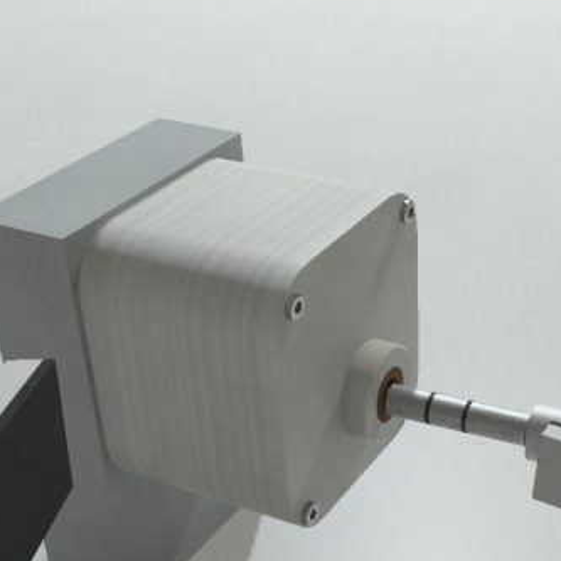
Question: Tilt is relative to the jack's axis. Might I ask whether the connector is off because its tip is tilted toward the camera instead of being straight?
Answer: Yes
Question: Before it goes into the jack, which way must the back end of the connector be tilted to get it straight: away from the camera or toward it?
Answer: The back end must be tilted 3° toward the camera.
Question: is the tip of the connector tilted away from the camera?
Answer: no
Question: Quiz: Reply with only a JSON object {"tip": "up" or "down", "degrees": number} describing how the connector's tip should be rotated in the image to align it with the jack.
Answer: {"tip": "up", "degrees": 2}
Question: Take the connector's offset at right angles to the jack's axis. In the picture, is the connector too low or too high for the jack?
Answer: It's too low in the picture.
